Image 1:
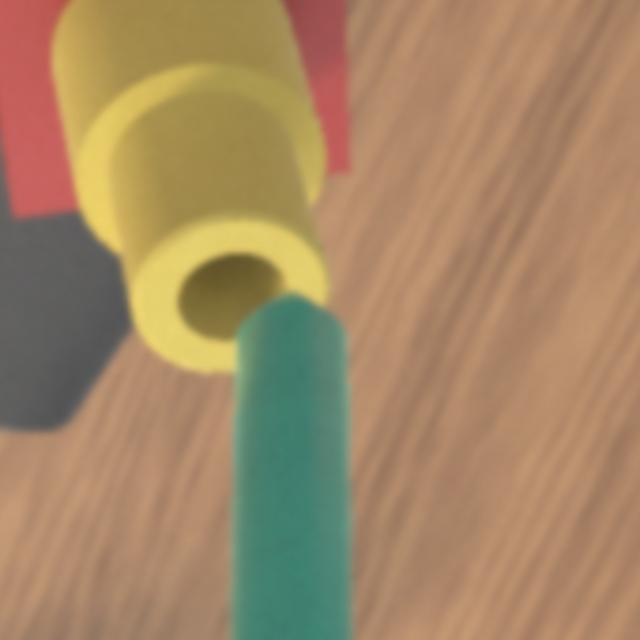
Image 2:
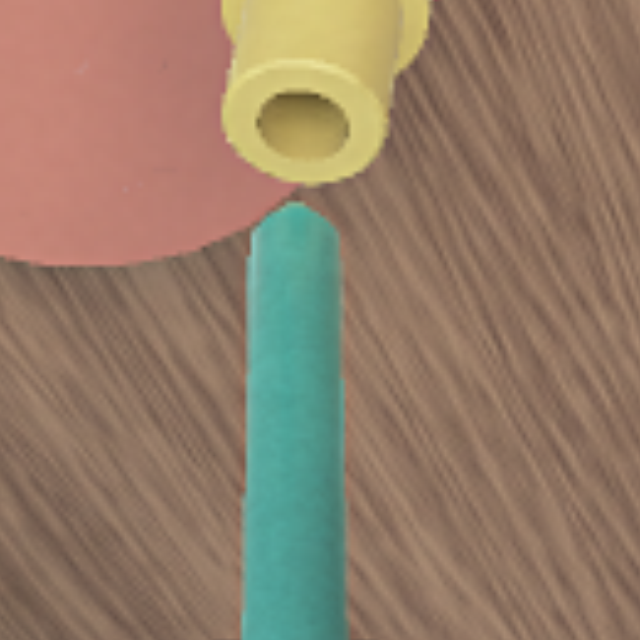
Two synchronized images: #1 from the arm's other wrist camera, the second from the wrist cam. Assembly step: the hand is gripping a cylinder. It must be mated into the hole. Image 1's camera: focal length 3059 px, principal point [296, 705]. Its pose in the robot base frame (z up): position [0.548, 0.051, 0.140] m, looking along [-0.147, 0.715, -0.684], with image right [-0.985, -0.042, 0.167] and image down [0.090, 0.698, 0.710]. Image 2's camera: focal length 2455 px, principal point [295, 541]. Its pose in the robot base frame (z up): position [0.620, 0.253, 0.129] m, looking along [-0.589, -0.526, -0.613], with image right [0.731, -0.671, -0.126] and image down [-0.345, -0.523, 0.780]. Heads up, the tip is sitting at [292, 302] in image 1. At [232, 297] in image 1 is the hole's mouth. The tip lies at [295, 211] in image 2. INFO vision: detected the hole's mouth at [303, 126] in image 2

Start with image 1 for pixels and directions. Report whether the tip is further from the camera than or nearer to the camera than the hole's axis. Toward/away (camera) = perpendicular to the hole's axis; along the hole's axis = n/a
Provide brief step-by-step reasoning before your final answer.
Image 1: tip at [292, 302], hole at [232, 297]
Image 2: tip at [295, 211], hole at [303, 126]
Let g be the gap along the axis, d the offset away from image 1's camera, and s the offset to the right in image 1
s ≈ 3.5 mm
In image 1 it looks 1.2 mm out along the axis: 0.63 g + 0.77 d - 0.01 s = 1.2
In image 2 it looks 6.4 mm out along the axis: 0.68 g - 0.33 d + 0.66 s = 6.4
Solving: g = 4.9 mm, d = -2.4 mm
So: nearer
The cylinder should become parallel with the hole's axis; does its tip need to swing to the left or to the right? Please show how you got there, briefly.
Tip at [292, 302]
20 mm back along its center line: [291, 522]
If it were straight, that would be at [350, 521]
The difference has a component of 57.2 px to the left
At about 17.65 px/mm, that's 57.2 / 17.65 = 3.2 mm
Its tail end leans asin(3.2 / 20) = 9° that way, so its tip points to the right
So: left
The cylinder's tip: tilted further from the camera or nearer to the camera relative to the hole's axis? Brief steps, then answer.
If it were straight, the cylinder would be seen about 40° from end-on
It's seen about 38° from end-on
Its tail end leans 40 - 38 = 2° nearer to the camera, so its tip points further from the camera
So: further
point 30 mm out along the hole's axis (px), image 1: [314, 628]
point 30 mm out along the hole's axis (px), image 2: [248, 422]
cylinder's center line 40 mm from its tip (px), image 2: [295, 594]
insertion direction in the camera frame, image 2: [0.13, -0.78, 0.61]
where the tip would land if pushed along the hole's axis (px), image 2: [303, 167]
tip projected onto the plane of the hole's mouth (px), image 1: [279, 254]
